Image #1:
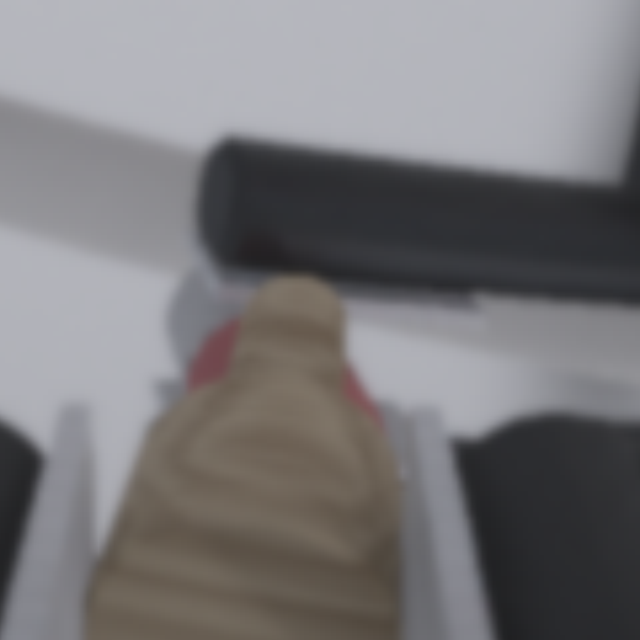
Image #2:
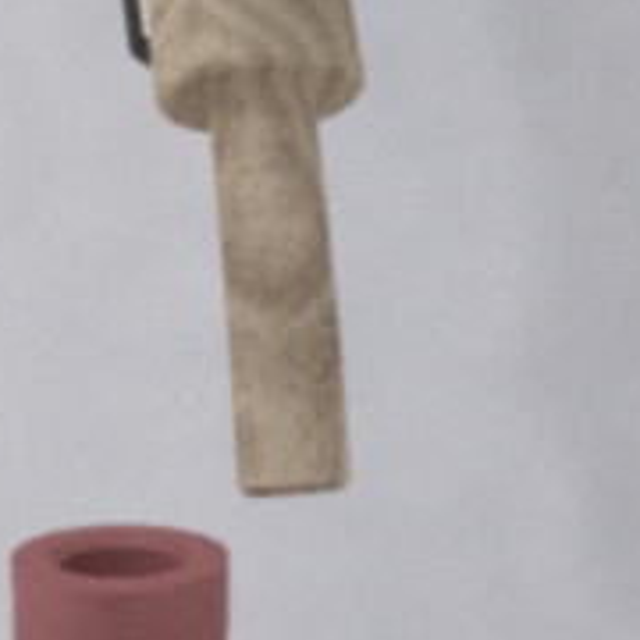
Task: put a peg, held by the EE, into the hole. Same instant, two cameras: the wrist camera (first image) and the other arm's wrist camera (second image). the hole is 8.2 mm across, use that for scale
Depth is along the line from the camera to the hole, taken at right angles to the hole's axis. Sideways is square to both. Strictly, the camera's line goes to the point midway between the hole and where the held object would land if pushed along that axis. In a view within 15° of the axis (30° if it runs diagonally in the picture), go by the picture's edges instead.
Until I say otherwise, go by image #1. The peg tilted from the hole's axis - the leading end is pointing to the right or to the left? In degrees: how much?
right, 13 deg

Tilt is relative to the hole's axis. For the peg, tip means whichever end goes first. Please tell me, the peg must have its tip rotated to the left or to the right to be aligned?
To the left.

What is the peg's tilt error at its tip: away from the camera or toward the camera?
The tip is off by 6° away from the camera.

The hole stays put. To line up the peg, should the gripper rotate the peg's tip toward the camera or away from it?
Rotate the tip 6° toward the camera.

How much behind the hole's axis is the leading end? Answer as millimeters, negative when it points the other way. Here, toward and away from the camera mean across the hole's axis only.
-12

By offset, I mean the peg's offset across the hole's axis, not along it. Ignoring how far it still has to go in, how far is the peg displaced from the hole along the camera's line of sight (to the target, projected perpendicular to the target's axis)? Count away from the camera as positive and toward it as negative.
-12 mm
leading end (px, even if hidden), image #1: (295, 321)
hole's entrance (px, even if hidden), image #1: (297, 451)
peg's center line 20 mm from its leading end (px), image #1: (277, 431)
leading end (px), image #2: (295, 494)
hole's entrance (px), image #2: (120, 554)
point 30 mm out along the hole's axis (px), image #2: (114, 94)
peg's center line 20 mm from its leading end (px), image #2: (272, 213)
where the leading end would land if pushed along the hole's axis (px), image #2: (294, 534)
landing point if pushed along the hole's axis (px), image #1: (288, 308)

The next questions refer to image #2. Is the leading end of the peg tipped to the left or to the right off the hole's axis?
right

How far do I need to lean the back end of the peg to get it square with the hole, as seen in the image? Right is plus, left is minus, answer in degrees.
4°
